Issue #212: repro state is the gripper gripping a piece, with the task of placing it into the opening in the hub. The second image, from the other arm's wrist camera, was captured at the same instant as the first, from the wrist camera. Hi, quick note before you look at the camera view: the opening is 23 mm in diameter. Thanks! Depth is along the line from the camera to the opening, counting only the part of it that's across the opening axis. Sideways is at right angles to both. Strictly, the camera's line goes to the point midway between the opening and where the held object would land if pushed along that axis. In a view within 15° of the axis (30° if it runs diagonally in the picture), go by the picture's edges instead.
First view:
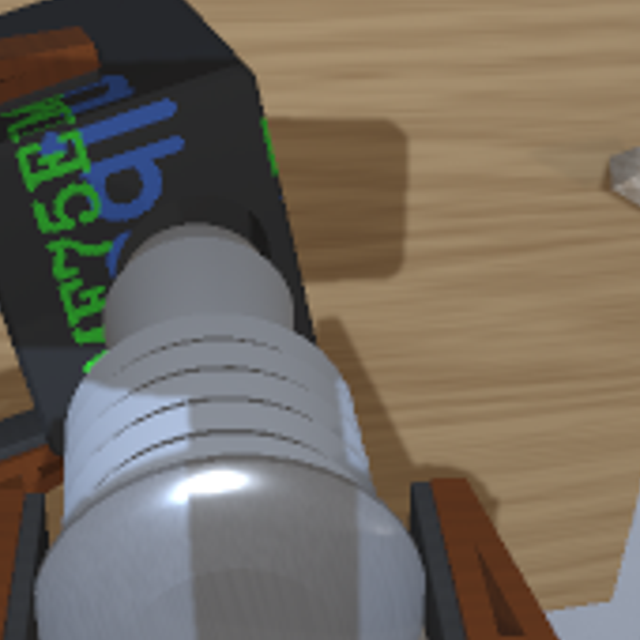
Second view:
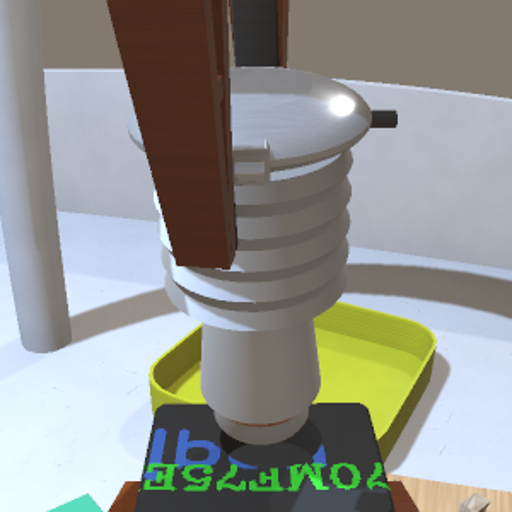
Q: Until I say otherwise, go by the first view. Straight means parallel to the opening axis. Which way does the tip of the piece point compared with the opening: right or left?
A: Right
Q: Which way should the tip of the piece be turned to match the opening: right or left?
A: Left
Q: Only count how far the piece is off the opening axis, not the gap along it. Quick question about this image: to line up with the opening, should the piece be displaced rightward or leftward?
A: It should be displaced rightward.
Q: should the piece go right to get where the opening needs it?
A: yes
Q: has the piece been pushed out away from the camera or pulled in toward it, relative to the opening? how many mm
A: pulled in toward the camera, 2.4 mm
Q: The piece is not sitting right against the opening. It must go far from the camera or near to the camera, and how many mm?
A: Far from the camera, by 2.4 mm.
